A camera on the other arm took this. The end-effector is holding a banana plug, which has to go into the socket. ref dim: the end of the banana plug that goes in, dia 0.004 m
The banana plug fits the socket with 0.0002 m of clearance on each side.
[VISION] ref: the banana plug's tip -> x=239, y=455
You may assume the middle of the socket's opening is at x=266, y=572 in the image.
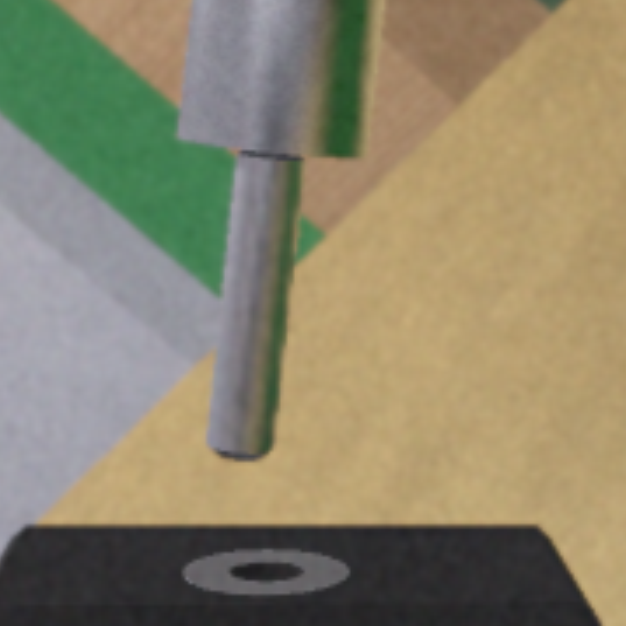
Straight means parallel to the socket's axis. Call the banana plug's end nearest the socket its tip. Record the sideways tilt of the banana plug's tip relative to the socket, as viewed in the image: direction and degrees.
Left, 4.8°
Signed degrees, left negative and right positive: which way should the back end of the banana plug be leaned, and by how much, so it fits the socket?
-4.8°
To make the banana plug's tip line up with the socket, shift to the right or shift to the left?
Right
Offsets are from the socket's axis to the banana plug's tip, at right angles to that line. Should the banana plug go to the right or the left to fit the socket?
It should go to the right.
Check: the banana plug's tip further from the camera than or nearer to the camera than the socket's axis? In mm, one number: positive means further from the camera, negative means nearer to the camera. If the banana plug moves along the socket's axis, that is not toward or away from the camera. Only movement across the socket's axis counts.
0.5
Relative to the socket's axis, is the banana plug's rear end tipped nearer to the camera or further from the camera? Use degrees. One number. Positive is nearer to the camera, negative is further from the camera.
1.5
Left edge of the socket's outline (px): x=228, y=572
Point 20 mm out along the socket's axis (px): x=274, y=226
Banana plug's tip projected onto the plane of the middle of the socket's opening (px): x=236, y=569
